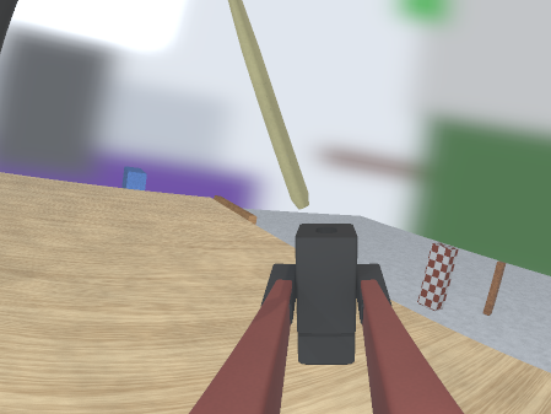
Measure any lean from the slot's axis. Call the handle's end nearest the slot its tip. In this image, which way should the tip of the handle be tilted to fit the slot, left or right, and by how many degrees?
Left, 19 degrees
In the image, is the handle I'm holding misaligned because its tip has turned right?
Yes
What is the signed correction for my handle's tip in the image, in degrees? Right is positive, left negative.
-19°
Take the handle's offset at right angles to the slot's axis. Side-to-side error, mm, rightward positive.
-8.2 mm
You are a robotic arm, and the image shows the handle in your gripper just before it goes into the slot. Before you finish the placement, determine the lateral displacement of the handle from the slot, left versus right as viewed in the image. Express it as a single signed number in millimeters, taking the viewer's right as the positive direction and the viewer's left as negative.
-8.2 mm
